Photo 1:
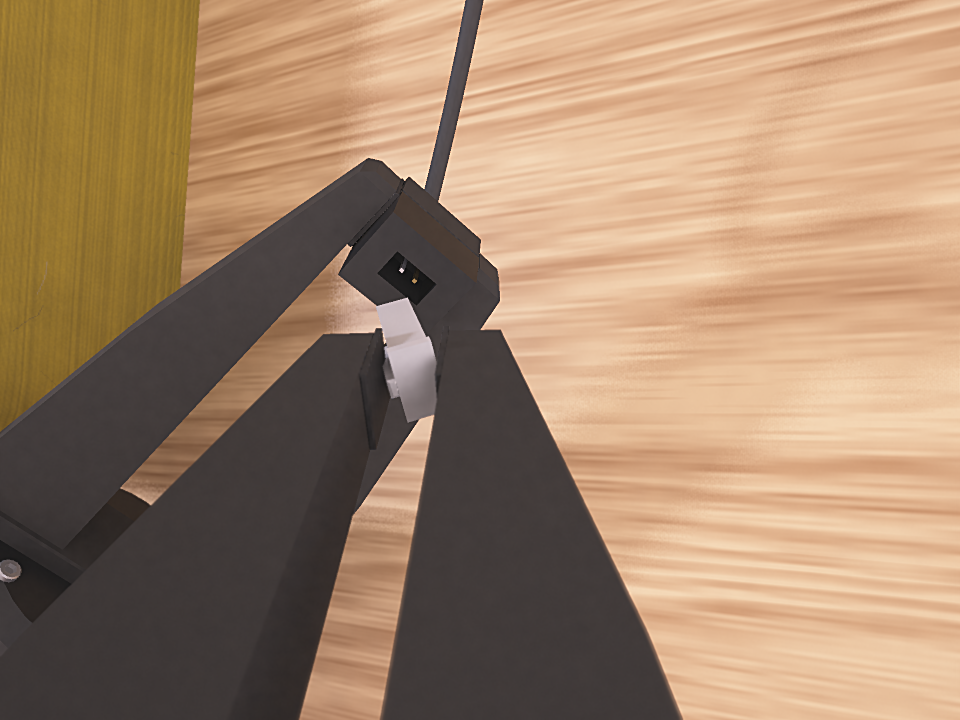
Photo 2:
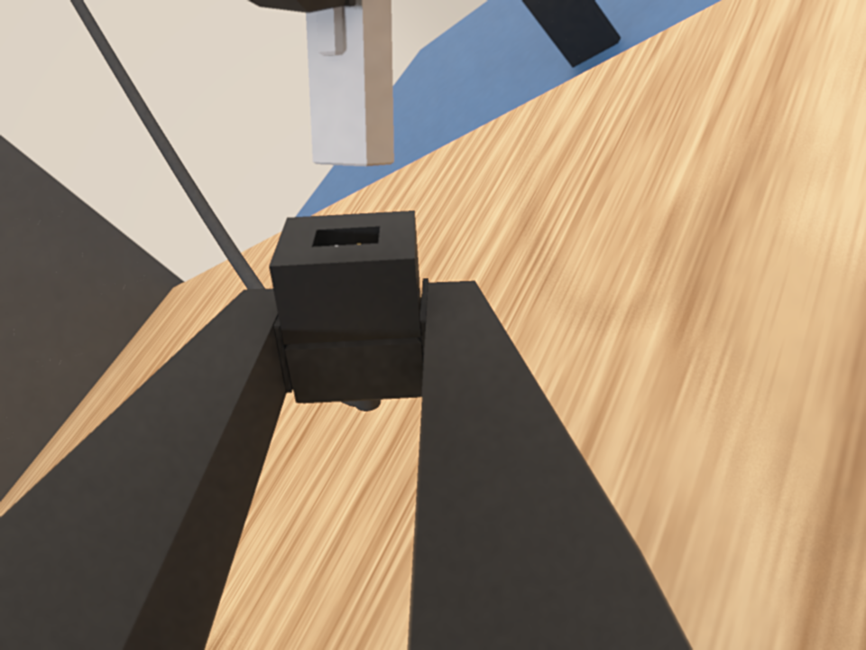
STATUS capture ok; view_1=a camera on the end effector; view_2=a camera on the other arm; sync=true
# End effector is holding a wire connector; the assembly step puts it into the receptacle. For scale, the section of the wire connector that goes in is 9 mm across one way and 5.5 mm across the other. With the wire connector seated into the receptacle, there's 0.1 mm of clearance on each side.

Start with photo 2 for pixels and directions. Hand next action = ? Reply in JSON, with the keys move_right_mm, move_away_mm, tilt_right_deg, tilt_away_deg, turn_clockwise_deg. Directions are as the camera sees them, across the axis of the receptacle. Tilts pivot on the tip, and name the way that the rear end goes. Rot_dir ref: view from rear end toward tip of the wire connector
{"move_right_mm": -2.1, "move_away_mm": 3.4, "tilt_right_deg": -5, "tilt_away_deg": -16, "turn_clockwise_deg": -35}
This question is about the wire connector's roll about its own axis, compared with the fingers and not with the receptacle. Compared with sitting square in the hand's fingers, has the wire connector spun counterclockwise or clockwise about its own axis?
Counterclockwise
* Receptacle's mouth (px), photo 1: (407, 278)
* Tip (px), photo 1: (398, 326)
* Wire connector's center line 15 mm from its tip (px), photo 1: (408, 352)
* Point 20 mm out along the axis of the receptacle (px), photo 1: (391, 327)
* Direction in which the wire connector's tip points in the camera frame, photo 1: [-0.19, -0.31, 0.93]
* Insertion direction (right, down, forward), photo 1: [0.04, -0.48, 0.88]
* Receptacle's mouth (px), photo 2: (346, 236)
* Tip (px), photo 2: (353, 164)
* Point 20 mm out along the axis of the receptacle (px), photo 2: (328, 91)
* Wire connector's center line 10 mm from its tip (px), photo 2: (350, 82)
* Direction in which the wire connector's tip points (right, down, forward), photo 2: [0.00, 0.96, 0.28]
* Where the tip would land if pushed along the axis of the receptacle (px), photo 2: (362, 245)
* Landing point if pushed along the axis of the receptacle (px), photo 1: (406, 299)
